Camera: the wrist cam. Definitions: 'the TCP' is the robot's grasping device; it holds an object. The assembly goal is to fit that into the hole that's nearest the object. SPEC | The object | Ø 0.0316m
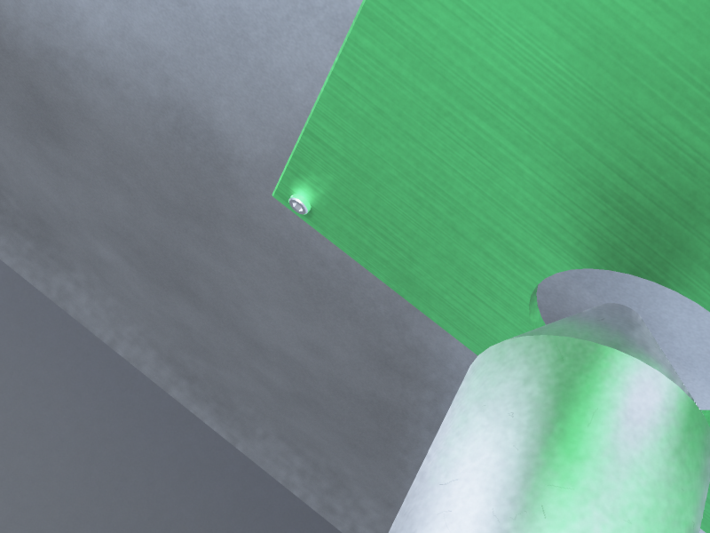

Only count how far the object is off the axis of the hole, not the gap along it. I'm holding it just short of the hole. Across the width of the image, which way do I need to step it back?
To the right.
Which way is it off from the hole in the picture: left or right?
Left
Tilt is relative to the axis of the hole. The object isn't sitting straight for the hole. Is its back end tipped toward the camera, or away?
Toward
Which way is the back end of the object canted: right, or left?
It's canted right.
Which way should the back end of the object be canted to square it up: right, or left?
It should be canted left.
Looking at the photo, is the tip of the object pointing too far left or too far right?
It's pointing too far left.
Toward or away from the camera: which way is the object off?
Toward the camera
